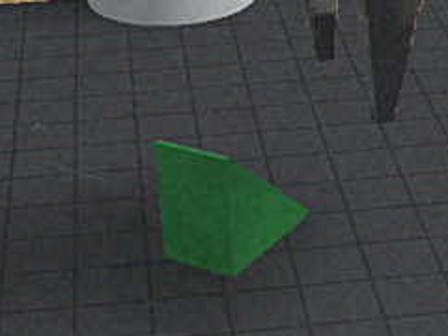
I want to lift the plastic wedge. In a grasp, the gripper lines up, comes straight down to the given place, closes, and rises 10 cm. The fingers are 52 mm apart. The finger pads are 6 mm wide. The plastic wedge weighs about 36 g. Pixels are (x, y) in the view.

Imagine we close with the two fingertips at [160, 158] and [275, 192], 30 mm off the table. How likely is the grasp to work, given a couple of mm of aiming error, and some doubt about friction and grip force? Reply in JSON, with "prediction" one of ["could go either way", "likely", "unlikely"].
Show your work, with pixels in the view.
Way in: clear.
The fingers overlap it by 8 mm from their tips.
Width at the pads: 30 mm
Once gripped, the pads press on it head-on.
Weight: about 36 g
Center of mass: [223, 206], 3 mm horizontally from the middle of where it's gripped
The pads can hold that.
Answer: {"prediction": "likely"}
